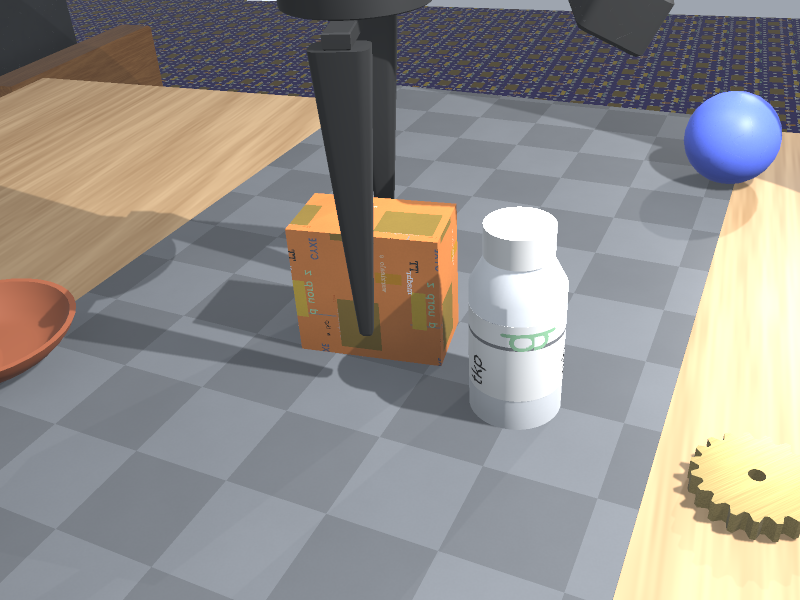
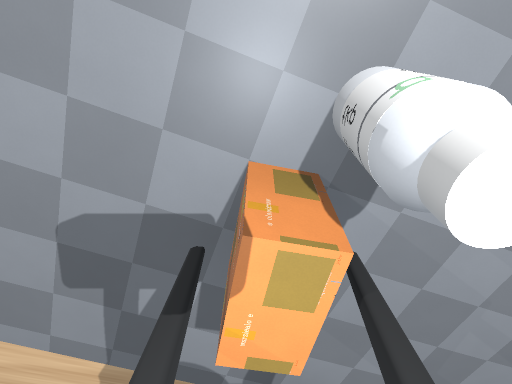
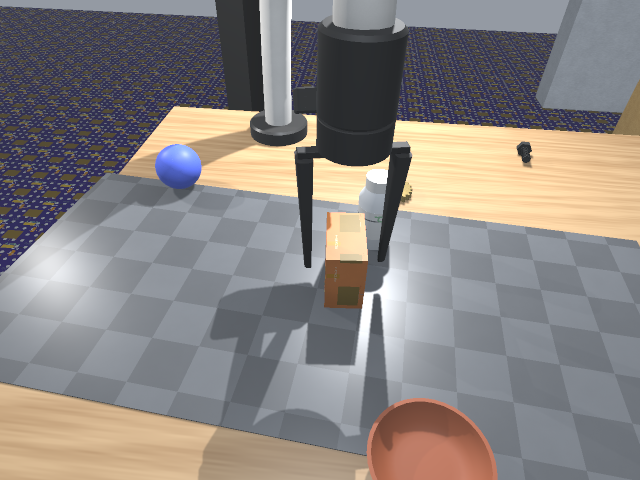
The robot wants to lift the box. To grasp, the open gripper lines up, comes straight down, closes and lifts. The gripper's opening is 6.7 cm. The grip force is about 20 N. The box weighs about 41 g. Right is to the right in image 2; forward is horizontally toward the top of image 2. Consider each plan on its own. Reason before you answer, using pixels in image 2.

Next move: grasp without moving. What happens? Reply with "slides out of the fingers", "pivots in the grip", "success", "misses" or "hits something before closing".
Open fingertips: (204, 250) and (341, 254)
Their height above the table: 2.7 cm
Way in: clear.
The fingers overlap it by 3.7 cm from their tips.
Width at the pads: 3.7 cm
Once gripped, the pads press on it about 10° from head-on.
Weight: about 41 g
Center of mass: (272, 259), 0.1 cm horizontally from the middle of where it's gripped
The pads can hold that.
Answer: success

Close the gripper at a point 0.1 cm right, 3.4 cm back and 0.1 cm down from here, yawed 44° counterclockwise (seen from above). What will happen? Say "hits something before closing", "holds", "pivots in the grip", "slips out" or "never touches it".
Open fingertips: (230, 327) and (323, 268)
Their height above the table: 2.6 cm
Way in: clear.
The fingers overlap it by 3.9 cm from their tips.
They meet a corner or a slope.
That's too steep for friction to hold.
Answer: slips out
